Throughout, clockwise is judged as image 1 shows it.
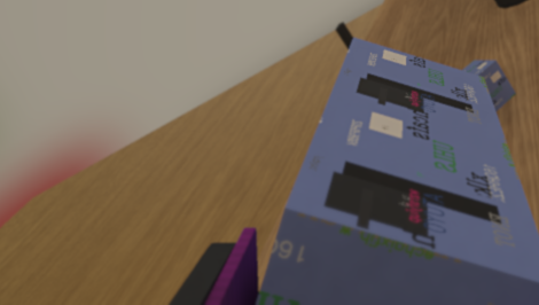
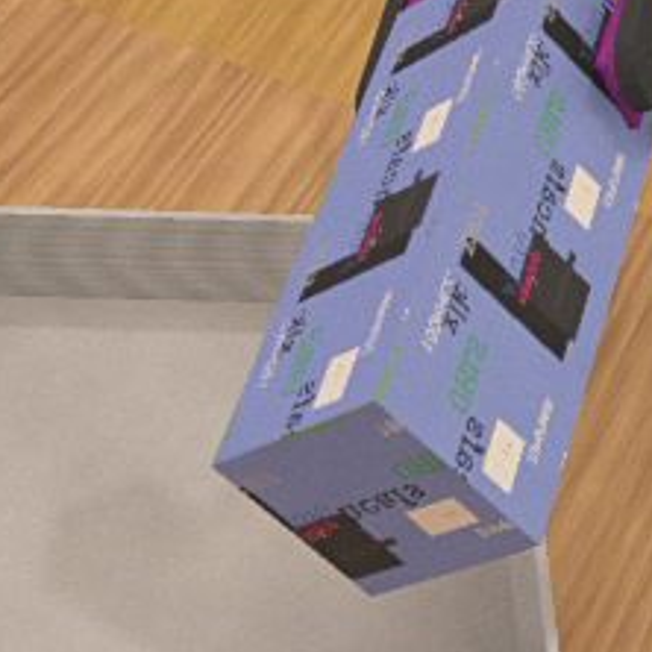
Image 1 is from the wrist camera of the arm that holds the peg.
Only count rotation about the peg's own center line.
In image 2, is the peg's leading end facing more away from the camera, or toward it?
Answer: Toward
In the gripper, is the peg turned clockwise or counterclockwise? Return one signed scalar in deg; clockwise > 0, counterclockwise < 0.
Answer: 17
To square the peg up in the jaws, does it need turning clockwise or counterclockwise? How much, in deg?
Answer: Counterclockwise, 17 degrees
